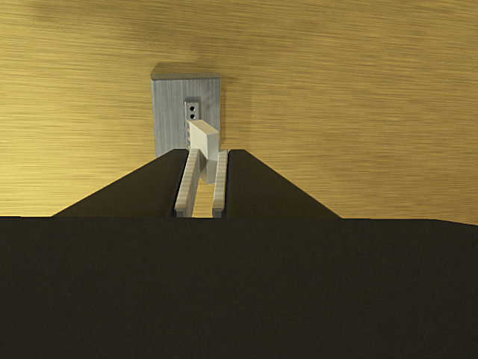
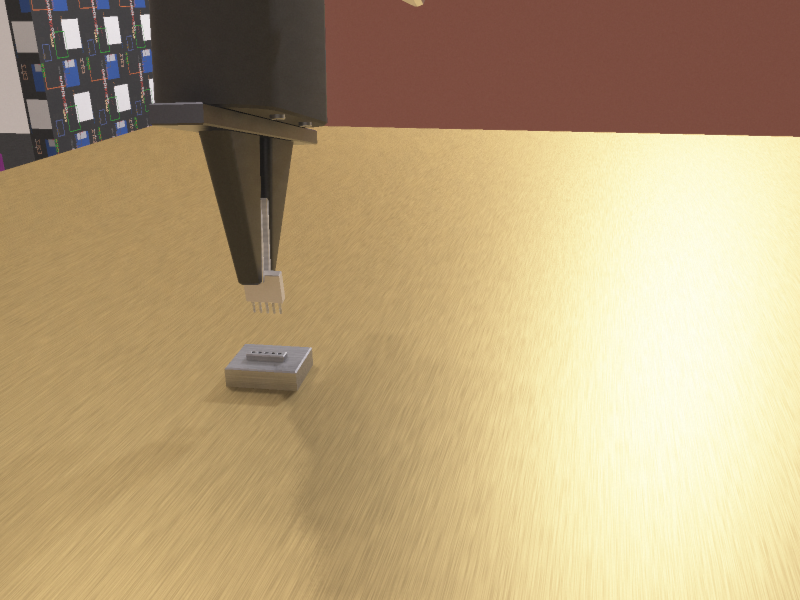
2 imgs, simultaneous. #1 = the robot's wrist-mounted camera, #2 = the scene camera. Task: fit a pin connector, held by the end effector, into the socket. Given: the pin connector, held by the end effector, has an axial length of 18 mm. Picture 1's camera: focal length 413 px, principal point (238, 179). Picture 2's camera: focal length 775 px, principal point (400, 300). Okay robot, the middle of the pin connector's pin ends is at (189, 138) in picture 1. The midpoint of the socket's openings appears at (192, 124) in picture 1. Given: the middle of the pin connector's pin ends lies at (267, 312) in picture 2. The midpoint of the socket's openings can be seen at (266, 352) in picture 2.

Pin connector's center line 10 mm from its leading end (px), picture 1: (202, 149)
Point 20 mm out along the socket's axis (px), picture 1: (201, 146)
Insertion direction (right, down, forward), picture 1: [-0.22, -0.43, 0.88]
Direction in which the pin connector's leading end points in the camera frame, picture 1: [-0.43, -0.37, 0.82]
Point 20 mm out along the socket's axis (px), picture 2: (262, 303)
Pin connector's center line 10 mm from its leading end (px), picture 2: (264, 290)
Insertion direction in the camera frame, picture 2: [0.02, 0.93, 0.37]
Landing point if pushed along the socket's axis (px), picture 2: (271, 349)
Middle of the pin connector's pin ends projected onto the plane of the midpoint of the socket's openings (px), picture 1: (183, 122)
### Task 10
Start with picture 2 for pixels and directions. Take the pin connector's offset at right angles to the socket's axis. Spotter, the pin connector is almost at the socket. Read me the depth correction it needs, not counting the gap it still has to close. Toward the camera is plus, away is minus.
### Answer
+2.3 mm
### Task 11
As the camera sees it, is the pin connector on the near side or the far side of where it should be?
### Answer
the far side
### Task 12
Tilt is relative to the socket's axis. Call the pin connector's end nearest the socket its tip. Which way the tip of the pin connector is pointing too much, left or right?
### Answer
It points too much to the right.
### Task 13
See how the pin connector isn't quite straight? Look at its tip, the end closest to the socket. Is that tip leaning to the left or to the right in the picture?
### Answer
Right
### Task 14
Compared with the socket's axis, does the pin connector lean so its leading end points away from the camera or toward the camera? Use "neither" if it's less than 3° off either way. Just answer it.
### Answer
Away
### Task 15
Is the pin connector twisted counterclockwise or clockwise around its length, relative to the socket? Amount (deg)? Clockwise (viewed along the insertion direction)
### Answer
1° counterclockwise
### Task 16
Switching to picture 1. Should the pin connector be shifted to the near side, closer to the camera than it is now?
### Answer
No
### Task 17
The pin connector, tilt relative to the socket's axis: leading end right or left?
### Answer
Left
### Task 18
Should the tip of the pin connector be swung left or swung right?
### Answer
It should be swung right.
